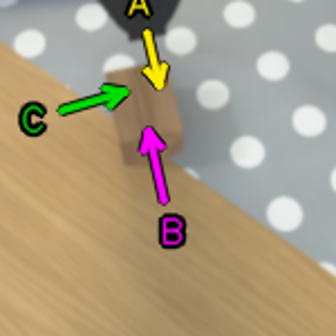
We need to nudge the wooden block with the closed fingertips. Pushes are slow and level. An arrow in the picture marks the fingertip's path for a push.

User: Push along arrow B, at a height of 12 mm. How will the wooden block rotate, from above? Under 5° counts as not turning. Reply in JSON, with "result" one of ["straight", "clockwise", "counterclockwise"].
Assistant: {"result": "straight"}
